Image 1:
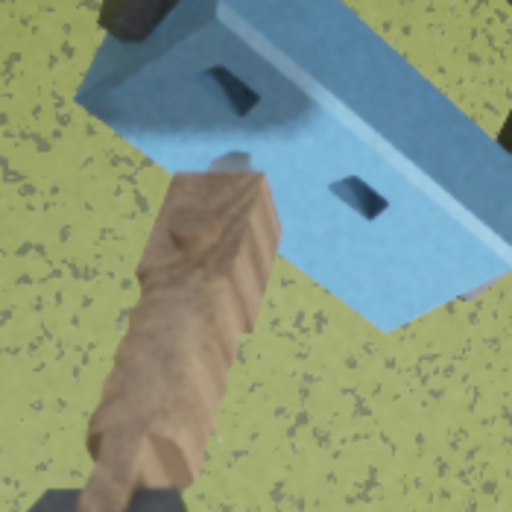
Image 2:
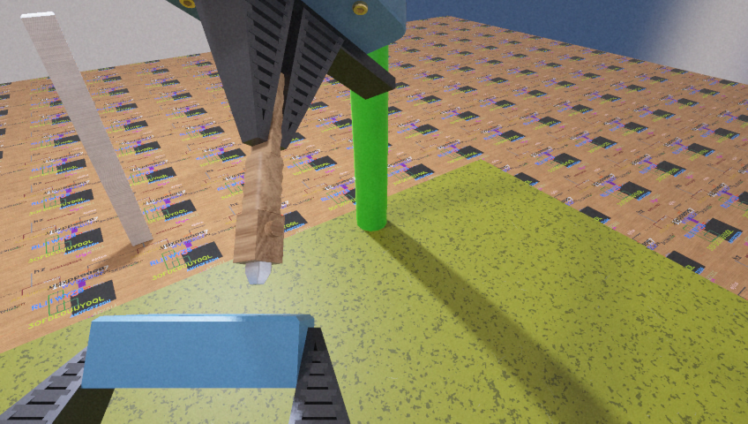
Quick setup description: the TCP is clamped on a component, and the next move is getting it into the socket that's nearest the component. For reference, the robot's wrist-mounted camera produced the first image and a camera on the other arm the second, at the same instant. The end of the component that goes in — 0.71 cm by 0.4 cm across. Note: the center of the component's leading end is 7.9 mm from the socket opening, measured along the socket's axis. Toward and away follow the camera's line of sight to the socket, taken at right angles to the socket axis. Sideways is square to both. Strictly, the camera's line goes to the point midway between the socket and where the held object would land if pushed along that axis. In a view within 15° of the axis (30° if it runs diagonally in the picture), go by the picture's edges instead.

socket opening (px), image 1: [228, 89]
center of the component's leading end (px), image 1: [243, 162]
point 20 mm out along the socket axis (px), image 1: [178, 224]
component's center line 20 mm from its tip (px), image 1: [191, 315]
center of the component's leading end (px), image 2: [256, 284]
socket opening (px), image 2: [271, 315]
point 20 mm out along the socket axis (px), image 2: [276, 238]
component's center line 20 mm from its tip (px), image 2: [261, 211]
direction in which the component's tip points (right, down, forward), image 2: [0.01, 0.96, -0.27]
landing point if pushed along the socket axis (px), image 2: [254, 315]
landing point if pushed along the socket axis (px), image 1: [260, 113]
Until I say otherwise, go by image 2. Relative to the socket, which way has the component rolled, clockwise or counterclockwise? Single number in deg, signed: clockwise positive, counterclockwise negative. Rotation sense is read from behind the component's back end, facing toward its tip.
36
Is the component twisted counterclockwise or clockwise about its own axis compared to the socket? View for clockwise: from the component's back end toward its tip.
clockwise
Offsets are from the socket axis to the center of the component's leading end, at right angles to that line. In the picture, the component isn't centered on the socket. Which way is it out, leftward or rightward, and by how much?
Leftward, 4.3 mm
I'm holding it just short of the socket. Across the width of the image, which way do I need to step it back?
To the right.
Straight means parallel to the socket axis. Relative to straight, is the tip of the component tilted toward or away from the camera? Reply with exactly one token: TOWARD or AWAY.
TOWARD
